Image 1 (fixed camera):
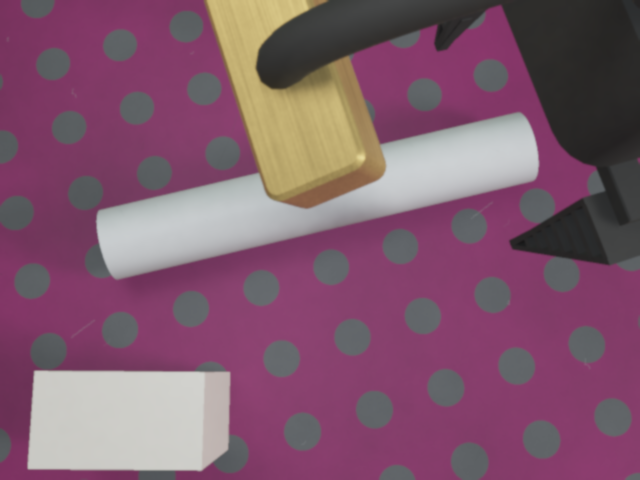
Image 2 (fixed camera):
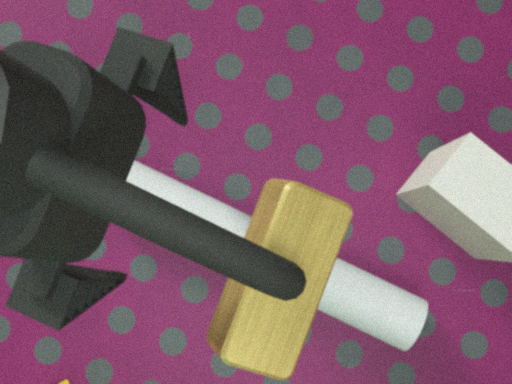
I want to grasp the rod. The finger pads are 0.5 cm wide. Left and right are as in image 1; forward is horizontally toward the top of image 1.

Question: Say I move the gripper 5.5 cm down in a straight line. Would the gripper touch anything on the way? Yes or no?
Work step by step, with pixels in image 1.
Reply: Path of the gripper's tip: (477, 142) to (454, 176)
Height above the table: 4.8 cm to -0.8 cm
After 4.8 cm, a finger hits the table at (431, 89).
Answer: Yes
